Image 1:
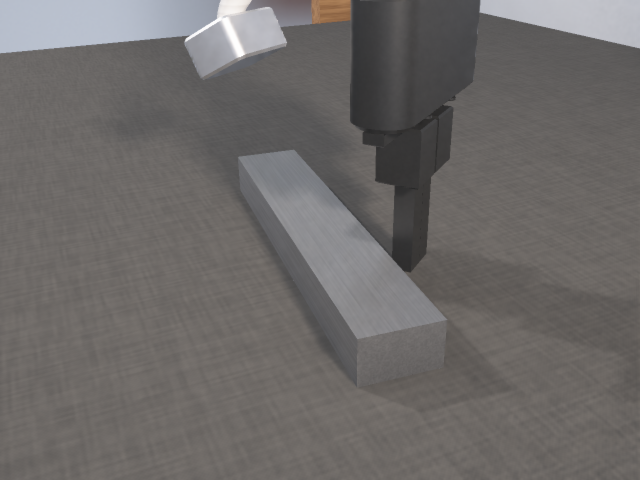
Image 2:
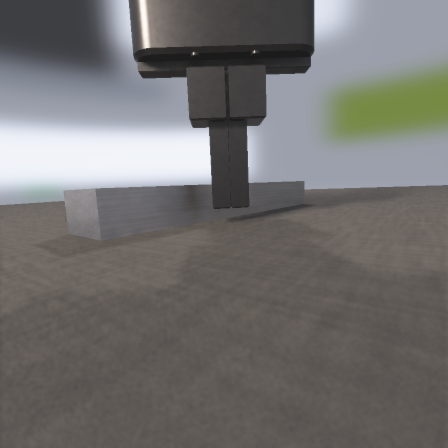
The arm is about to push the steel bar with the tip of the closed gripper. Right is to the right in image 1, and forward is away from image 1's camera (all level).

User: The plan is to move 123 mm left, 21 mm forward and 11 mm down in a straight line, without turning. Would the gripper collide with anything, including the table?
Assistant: Yes.
